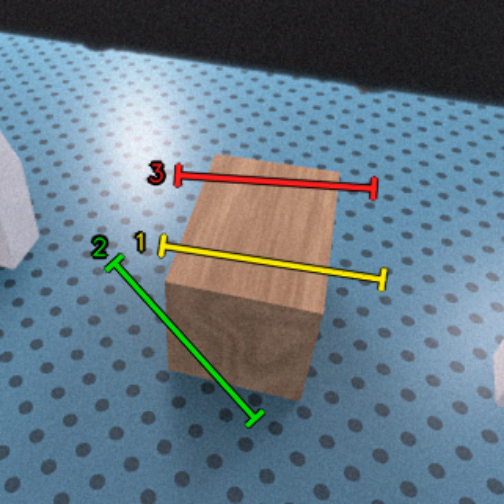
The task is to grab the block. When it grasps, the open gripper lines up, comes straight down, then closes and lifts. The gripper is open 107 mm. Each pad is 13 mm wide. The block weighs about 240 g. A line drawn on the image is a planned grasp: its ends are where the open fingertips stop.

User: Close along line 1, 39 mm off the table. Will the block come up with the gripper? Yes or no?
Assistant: Yes
